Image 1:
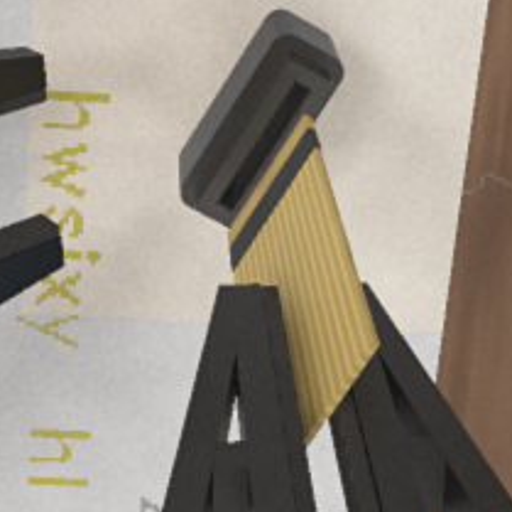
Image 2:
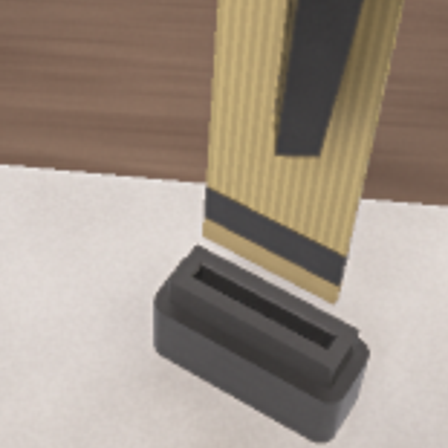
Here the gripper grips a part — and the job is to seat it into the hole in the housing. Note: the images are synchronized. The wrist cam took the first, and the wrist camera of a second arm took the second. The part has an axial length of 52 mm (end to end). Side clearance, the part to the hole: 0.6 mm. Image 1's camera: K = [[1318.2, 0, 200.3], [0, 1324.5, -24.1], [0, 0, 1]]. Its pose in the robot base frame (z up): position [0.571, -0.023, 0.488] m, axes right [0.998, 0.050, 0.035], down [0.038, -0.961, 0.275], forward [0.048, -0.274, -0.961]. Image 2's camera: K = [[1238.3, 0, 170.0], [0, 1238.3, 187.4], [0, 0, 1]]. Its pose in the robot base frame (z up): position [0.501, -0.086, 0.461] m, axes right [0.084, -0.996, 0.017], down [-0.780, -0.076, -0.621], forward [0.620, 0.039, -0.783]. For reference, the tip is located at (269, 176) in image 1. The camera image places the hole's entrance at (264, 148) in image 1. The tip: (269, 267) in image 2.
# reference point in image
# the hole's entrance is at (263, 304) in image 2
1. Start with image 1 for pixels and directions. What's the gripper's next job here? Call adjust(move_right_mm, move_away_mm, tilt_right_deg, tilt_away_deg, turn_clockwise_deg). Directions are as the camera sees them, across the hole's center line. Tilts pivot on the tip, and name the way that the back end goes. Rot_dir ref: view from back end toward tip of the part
adjust(0.1, -0.1, 0, 0, 0)
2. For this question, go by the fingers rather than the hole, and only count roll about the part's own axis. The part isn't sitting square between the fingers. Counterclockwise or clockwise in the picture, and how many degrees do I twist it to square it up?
Counterclockwise, 30.8°
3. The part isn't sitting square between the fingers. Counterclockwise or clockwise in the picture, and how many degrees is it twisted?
Clockwise, 30.8°
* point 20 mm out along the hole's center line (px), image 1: (277, 216)
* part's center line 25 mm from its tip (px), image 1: (288, 274)
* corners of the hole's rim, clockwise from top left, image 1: (296, 83), (310, 91), (232, 211), (218, 204)
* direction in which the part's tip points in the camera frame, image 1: [-0.04, -0.28, 0.96]
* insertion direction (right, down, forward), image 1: [-0.04, -0.28, 0.96]
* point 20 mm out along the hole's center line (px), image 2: (276, 210)
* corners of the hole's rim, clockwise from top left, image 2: (202, 263), (335, 334), (327, 347), (193, 275)
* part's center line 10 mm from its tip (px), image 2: (276, 218)
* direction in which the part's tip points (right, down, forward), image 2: [-0.02, 0.62, 0.78]
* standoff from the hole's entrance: 8.5 mm
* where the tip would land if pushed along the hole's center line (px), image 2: (264, 305)
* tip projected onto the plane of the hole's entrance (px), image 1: (263, 149)
